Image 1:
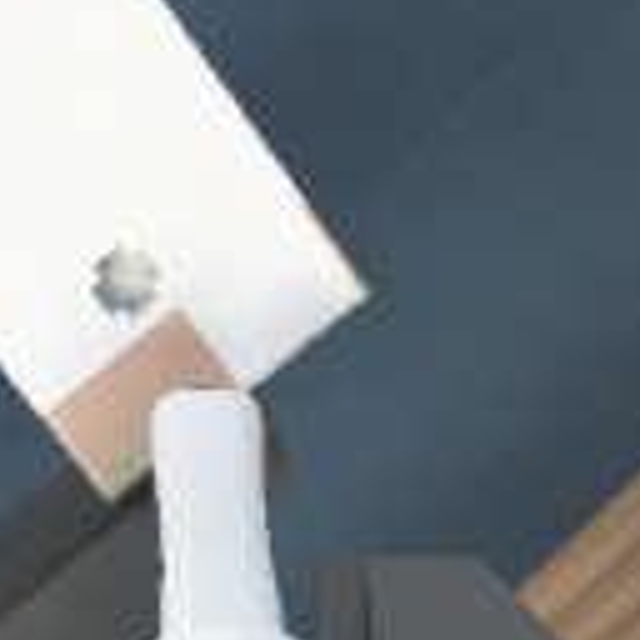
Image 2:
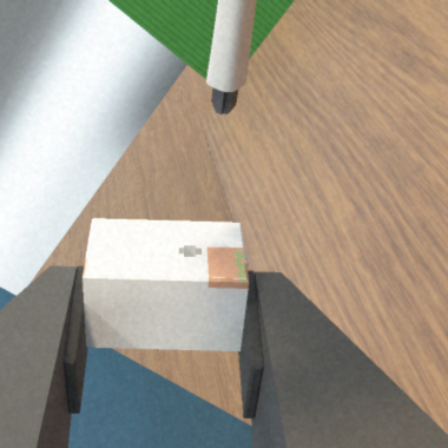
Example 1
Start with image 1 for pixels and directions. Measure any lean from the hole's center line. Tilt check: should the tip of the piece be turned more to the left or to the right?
left

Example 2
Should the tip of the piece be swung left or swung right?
It should be swung left.

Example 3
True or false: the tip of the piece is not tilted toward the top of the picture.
False

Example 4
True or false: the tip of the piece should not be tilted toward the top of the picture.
True

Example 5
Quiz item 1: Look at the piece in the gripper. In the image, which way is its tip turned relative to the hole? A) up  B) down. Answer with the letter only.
A

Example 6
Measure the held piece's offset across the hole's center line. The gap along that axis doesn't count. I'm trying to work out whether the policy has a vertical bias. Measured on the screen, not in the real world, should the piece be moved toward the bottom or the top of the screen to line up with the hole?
Top

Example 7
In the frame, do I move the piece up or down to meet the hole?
up

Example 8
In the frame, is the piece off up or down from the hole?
down

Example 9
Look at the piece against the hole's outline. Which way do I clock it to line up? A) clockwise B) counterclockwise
B

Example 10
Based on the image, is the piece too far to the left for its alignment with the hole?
No

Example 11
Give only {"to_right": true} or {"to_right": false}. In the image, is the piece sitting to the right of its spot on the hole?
{"to_right": true}
